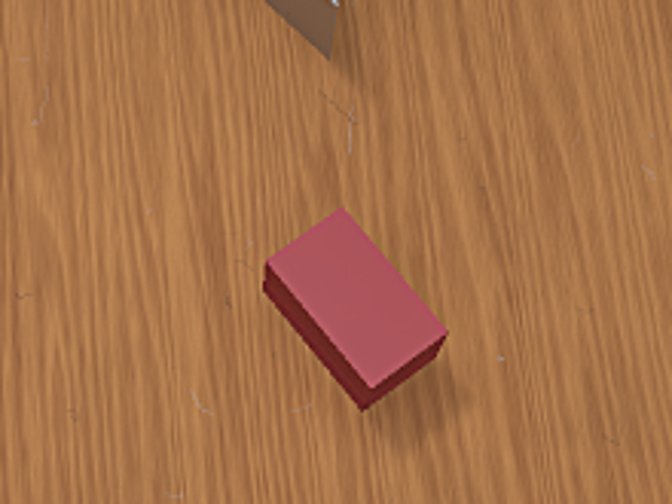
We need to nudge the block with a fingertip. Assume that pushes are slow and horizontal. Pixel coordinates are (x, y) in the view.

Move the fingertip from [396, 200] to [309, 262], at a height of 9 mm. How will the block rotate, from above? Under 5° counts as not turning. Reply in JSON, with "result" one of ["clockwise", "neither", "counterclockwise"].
{"result": "counterclockwise"}

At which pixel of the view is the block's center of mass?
[352, 310]

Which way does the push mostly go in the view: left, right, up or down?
left
